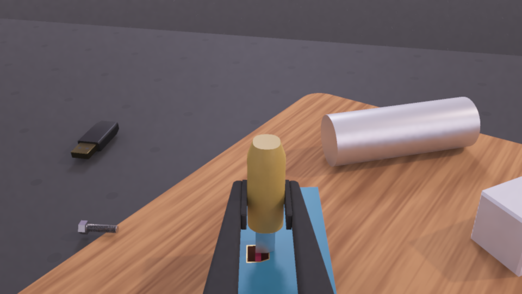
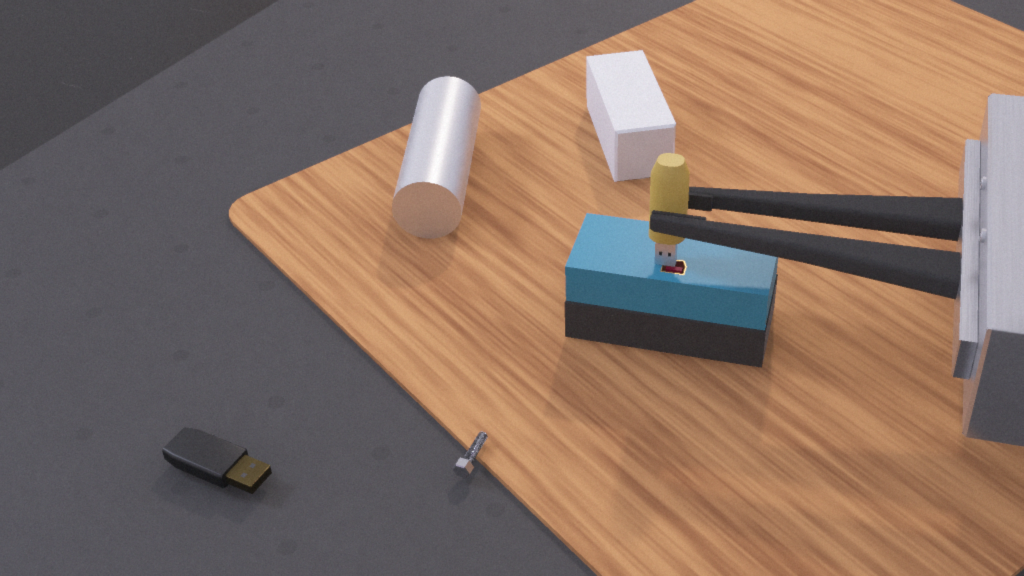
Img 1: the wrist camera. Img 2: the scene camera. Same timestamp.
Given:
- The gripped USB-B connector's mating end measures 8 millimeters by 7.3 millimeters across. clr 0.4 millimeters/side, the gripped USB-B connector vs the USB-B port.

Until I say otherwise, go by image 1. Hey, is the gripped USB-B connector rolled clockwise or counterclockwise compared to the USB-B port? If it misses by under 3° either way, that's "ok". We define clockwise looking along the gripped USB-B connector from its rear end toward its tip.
ok

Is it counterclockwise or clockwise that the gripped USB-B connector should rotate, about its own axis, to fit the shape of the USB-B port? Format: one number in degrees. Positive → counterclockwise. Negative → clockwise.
0

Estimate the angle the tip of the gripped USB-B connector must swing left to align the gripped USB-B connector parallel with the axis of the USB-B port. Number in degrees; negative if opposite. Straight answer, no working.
-2

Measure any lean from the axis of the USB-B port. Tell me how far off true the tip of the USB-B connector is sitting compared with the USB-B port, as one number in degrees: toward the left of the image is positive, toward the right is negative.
2°

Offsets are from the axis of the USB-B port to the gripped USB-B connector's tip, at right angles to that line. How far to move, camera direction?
3.6 mm toward the camera.

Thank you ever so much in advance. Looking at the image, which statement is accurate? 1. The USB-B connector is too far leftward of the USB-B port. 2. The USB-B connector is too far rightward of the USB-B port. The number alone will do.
2
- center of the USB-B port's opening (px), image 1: [258, 253]
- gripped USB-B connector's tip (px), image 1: [265, 246]
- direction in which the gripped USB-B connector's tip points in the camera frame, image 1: [-0.01, 0.86, 0.51]
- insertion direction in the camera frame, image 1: [0.03, 0.86, 0.52]
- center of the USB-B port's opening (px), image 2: [674, 266]
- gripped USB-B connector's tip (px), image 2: [666, 260]
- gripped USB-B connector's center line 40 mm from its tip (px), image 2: [670, 174]
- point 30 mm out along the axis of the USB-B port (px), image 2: [676, 204]
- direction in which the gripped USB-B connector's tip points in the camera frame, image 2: [0.03, 0.80, 0.61]
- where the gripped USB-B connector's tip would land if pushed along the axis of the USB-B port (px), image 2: [666, 261]
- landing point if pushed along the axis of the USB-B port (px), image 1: [265, 246]
